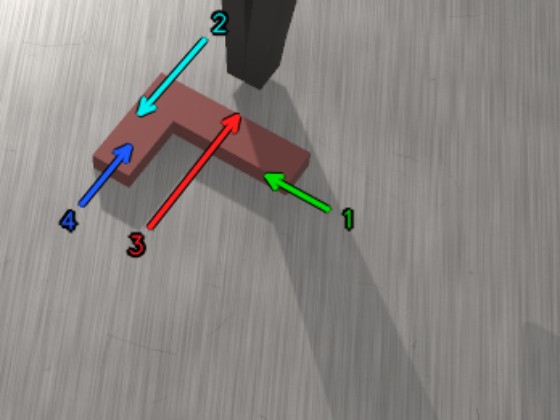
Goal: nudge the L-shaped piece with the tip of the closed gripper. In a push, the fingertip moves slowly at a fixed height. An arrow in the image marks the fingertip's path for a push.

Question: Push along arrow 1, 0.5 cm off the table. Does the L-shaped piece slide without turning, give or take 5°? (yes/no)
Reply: yes
